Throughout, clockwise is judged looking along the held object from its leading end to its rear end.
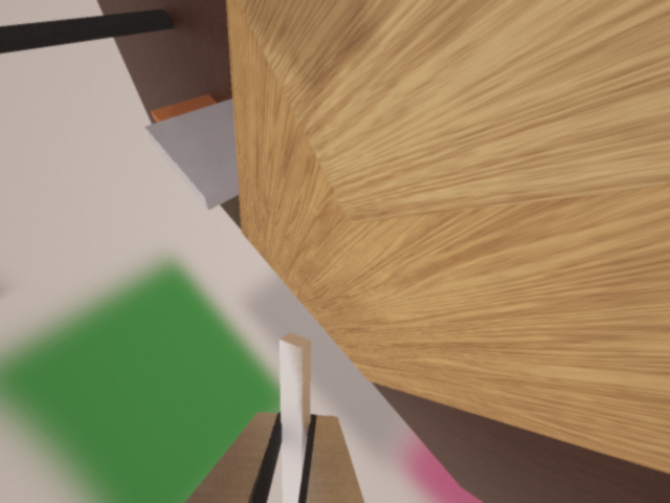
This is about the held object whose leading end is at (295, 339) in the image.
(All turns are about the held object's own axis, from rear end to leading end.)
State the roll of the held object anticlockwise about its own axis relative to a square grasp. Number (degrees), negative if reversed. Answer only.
-26
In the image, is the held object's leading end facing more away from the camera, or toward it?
Toward
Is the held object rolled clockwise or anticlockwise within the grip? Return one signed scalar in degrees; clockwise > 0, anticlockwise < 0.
26
